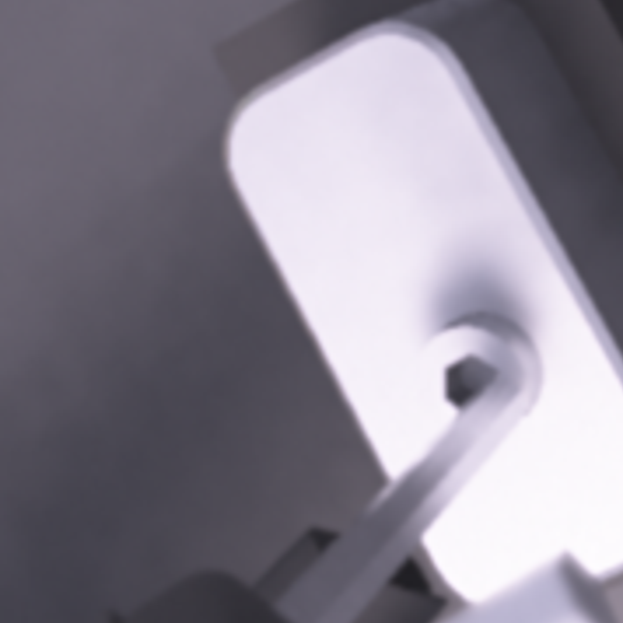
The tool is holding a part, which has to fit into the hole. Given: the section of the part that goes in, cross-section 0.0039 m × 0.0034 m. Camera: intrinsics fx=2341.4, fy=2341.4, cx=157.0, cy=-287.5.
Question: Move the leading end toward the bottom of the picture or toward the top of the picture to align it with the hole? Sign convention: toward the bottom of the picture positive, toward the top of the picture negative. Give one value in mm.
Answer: -0.9

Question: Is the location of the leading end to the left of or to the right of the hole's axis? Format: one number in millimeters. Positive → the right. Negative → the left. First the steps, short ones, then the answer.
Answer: Leading end at [502, 402], hole at [471, 386]
Gap along the axis ≈ 0.2 mm
Pushed straight in, it lands at [503, 401]
Its miss has a component of 32.0 px to the right
Scale that way ≈ 13.16 px/mm
Offset = 32.0 / 13.16 = 2.4 mm
Answer: 2.4

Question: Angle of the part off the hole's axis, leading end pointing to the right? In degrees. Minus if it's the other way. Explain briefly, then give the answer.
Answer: Leading end at [502, 402]
30 mm back along its center line: [388, 529]
If it were straight, that would be at [383, 532]
The difference has a component of 5.3 px to the right
At about 15.49 px/mm, that's 5.3 / 15.49 = 0.3 mm
Its back end leans asin(0.3 / 30) = 1° that way, so its leading end points to the left
Answer: -1

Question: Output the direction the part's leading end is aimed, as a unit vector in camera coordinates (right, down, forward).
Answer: [0.37, 0.01, 0.93]
